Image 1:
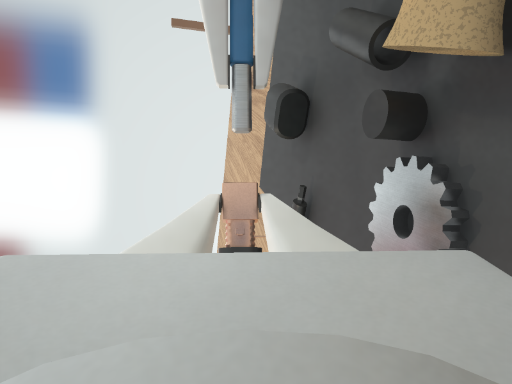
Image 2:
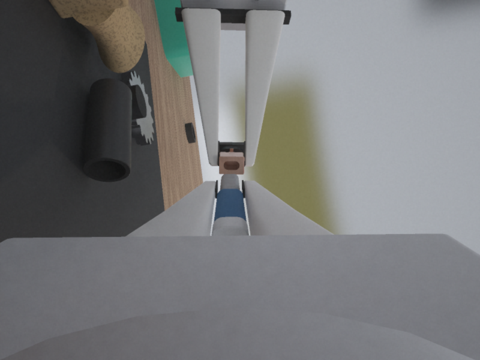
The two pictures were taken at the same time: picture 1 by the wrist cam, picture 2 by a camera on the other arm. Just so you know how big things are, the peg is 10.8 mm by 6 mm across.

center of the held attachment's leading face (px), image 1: [240, 185]
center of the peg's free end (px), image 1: [241, 132]
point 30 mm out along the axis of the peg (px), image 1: [242, 187]
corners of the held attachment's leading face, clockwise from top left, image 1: [222, 182], [257, 182], [256, 188], [223, 188]
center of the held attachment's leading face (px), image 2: [231, 165]
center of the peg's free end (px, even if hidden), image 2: [229, 178]
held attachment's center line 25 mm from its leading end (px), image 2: [231, 159]
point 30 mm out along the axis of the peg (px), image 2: [229, 168]
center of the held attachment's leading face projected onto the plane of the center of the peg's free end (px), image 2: [231, 174]
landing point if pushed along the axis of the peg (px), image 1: [239, 130]
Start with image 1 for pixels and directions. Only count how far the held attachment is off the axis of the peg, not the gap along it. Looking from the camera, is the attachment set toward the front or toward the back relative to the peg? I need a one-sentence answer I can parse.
It is set toward the front.
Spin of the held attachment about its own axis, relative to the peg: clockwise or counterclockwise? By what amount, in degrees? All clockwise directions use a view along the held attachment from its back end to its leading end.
1.2° counterclockwise
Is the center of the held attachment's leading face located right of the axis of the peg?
no
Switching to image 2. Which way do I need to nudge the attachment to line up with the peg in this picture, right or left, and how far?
Left, 1 mm
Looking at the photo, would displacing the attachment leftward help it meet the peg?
Yes
